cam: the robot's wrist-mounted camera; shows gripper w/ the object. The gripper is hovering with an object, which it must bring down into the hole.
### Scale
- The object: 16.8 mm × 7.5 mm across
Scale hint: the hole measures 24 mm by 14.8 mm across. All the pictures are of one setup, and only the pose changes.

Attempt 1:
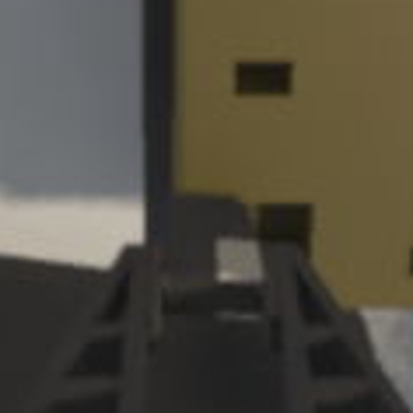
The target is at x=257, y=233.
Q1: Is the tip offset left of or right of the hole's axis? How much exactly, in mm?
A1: left, 10.6 mm
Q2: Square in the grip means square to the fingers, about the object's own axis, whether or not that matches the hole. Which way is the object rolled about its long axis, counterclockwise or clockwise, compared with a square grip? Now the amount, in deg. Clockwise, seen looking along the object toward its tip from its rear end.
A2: clockwise, 2°
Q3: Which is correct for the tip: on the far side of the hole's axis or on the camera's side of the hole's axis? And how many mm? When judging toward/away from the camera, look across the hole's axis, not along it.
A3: camera's side, 6.9 mm
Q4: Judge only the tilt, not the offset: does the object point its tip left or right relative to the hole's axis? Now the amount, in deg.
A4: left, 1°
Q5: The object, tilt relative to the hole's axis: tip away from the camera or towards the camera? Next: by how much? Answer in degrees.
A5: away, 9°
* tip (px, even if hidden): x=206, y=211
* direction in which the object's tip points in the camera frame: [-0.05, -0.25, 0.97]

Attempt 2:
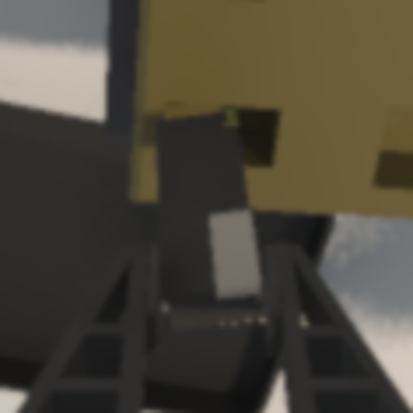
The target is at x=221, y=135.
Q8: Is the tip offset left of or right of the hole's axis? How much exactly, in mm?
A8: left, 5.0 mm
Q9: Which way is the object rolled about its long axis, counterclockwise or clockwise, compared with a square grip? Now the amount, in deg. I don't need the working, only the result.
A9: counterclockwise, 8°
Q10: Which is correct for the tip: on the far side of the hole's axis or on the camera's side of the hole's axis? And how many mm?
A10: camera's side, 2.2 mm
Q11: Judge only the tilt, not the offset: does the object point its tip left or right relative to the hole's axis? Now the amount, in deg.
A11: left, 3°
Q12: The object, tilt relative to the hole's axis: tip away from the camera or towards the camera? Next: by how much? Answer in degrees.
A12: 0°
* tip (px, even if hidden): x=197, y=128
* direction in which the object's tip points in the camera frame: [-0.08, -0.60, 0.80]

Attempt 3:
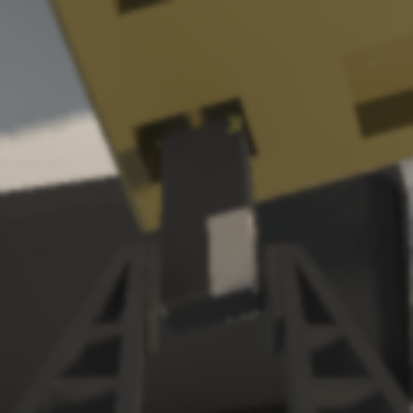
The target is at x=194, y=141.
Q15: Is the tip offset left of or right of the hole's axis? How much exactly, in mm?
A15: right, 2.3 mm
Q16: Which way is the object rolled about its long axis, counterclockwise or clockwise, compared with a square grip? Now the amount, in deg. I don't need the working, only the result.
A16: counterclockwise, 18°
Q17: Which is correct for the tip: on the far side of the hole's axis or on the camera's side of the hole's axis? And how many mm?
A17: camera's side, 0.6 mm
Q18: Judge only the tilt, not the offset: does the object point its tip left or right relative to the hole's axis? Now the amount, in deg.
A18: 0°
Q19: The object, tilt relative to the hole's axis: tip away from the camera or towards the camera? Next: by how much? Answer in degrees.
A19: 0°
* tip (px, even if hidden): x=205, y=139
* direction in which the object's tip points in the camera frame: [-0.05, -0.55, 0.83]

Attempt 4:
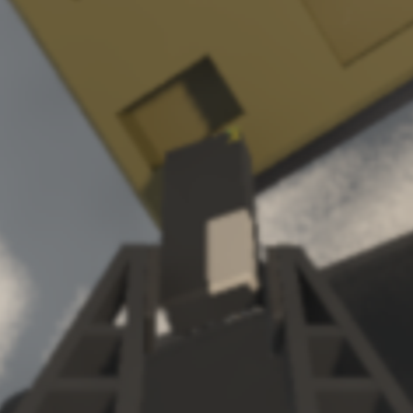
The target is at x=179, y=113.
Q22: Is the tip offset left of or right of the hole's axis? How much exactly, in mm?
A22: right, 6.0 mm
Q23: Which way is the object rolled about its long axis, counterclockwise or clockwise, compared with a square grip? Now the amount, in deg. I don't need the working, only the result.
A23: counterclockwise, 22°
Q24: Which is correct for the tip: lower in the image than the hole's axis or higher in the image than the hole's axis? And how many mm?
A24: lower, 8.1 mm
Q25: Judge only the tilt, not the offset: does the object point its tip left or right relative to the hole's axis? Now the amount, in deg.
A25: left, 7°
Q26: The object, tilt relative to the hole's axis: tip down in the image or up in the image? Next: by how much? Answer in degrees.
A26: up, 18°
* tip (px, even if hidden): x=207, y=152
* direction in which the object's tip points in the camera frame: [-0.04, -0.50, 0.86]

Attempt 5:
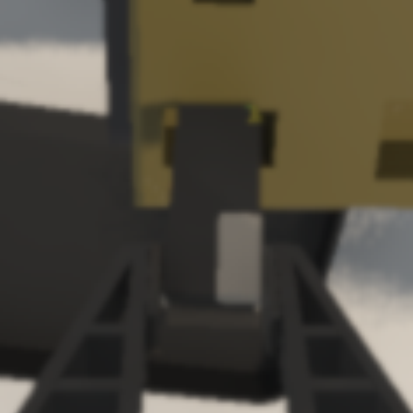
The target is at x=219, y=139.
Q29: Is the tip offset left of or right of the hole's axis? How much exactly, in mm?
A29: left, 0.1 mm
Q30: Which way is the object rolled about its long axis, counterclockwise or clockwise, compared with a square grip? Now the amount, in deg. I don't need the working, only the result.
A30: 0°
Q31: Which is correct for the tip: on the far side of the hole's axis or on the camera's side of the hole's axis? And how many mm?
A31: camera's side, 5.8 mm
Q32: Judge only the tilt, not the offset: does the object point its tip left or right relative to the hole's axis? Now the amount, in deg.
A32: right, 2°
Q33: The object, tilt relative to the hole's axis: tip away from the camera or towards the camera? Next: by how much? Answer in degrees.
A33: towards, 1°
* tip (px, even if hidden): x=218, y=117
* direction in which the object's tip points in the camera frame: [0.01, -0.64, 0.77]

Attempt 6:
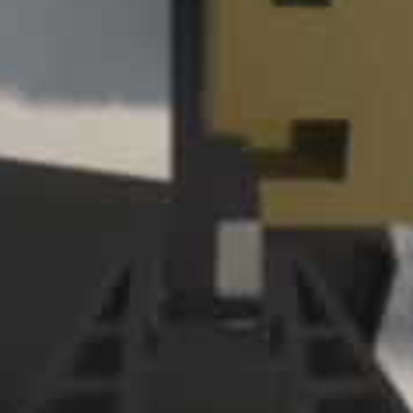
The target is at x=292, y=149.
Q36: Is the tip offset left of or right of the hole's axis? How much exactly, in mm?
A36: left, 15.6 mm
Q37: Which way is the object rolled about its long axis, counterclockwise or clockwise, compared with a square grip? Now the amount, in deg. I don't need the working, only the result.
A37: 0°
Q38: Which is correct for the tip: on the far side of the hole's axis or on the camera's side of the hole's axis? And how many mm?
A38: camera's side, 2.3 mm
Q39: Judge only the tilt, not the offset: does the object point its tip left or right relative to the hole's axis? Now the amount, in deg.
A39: right, 2°
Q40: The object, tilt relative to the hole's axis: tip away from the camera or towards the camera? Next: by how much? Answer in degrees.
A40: 0°
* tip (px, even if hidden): x=218, y=150
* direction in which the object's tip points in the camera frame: [0.00, -0.51, 0.86]

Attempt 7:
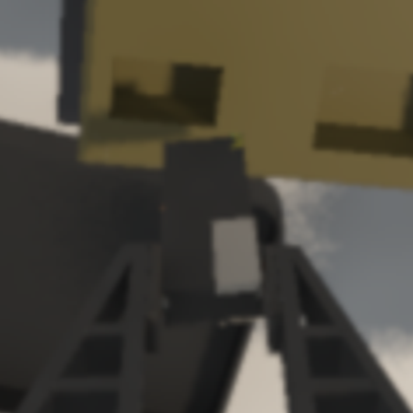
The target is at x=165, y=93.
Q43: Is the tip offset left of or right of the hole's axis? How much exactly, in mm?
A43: right, 8.3 mm
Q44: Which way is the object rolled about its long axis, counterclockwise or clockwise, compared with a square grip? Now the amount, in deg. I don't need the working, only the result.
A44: counterclockwise, 7°
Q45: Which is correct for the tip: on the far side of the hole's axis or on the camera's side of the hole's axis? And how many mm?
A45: far side, 7.1 mm
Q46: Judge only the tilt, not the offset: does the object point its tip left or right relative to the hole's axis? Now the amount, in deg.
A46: left, 1°
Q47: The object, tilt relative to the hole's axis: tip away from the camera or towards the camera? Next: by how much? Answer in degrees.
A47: 0°
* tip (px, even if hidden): x=204, y=152
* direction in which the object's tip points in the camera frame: [-0.05, -0.50, 0.86]

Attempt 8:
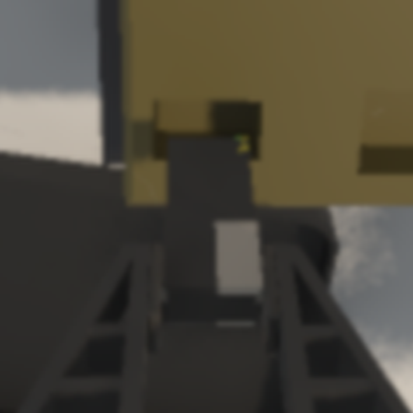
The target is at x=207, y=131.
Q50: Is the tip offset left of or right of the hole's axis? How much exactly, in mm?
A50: 0.0 mm
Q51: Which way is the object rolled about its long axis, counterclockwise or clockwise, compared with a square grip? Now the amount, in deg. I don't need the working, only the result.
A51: 0°
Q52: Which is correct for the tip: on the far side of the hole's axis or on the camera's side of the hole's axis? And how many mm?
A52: 0.0 mm
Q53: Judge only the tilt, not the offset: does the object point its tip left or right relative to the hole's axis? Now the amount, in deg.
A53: 0°
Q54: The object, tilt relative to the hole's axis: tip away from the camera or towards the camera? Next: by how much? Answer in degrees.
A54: 0°
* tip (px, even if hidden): x=207, y=152
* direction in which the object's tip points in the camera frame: [-0.04, -0.50, 0.86]
